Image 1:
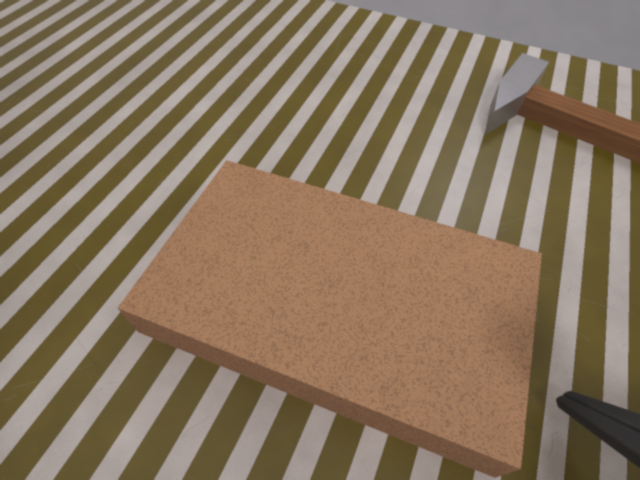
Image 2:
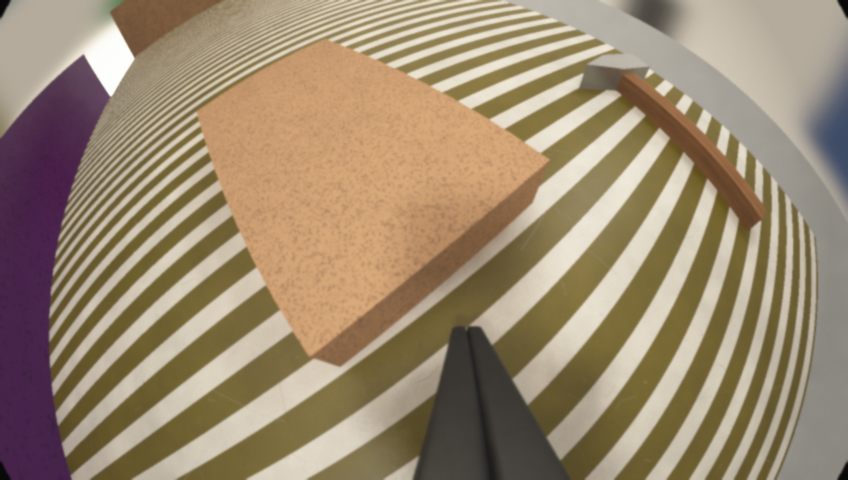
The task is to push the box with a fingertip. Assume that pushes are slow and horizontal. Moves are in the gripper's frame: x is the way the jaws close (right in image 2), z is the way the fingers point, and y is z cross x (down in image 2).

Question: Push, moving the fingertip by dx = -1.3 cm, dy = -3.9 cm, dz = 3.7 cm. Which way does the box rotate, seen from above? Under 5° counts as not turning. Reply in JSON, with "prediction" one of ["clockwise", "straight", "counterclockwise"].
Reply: {"prediction": "counterclockwise"}

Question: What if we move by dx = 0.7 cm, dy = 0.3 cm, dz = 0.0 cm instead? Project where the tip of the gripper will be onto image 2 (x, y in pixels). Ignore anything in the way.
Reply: (485, 338)

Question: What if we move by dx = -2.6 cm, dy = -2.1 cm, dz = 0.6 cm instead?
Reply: (391, 268)
